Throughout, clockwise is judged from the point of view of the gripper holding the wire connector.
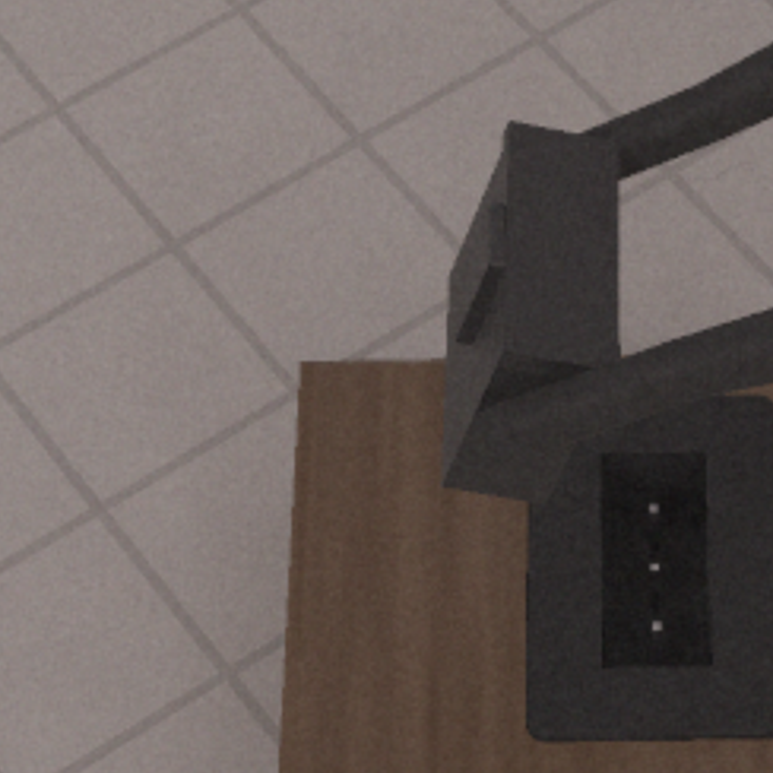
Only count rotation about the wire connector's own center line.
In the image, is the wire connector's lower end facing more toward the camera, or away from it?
Away
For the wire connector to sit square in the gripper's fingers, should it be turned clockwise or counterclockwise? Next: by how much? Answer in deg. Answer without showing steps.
6° clockwise
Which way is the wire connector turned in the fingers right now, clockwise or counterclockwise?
Counterclockwise
